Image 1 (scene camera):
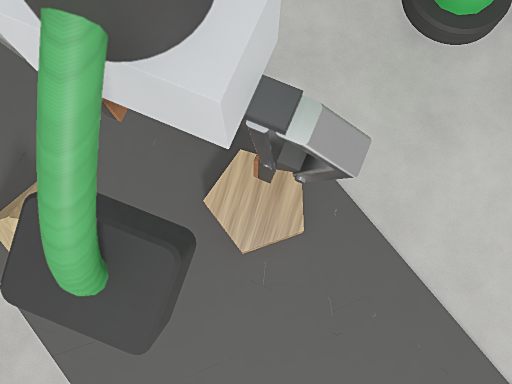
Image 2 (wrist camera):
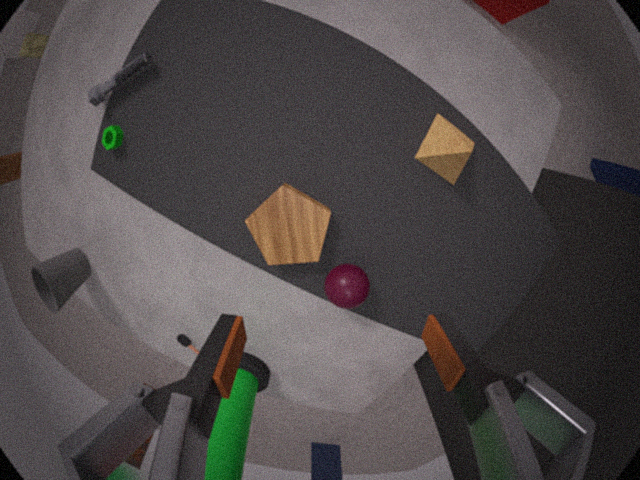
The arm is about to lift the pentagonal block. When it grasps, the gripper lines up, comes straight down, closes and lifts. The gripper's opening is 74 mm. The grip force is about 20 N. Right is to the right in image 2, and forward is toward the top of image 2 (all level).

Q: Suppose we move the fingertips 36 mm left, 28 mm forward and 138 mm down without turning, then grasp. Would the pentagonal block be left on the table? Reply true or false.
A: true
